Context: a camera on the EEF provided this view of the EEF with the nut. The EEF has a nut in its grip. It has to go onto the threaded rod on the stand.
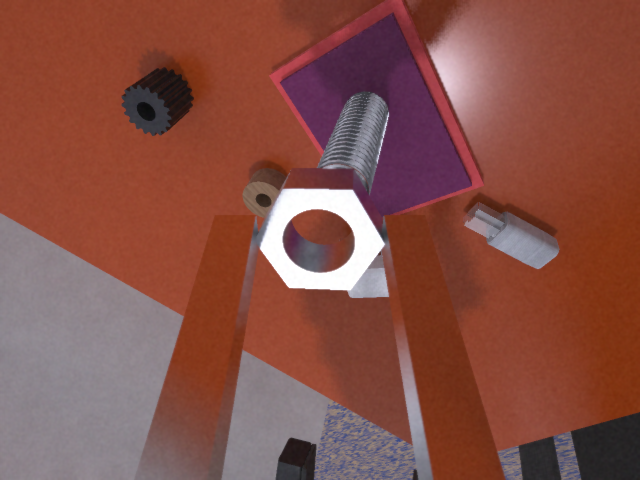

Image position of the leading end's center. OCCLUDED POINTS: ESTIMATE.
[323, 216]
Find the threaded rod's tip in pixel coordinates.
[339, 191]
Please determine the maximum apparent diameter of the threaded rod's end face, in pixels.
55 px
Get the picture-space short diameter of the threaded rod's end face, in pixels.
45 px
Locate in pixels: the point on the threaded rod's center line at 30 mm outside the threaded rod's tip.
[319, 252]
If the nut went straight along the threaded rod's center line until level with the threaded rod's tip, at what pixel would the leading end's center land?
[329, 199]
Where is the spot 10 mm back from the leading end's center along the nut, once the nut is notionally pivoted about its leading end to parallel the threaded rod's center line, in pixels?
[316, 236]
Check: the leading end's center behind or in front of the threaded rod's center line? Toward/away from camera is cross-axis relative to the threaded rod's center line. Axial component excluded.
behind
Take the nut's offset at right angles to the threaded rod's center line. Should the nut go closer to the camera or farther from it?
Closer
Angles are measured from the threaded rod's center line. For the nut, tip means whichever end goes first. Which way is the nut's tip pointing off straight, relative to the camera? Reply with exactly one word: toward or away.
away
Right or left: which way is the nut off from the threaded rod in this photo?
It's off to the left.
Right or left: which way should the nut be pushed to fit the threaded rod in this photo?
It should be pushed to the right.
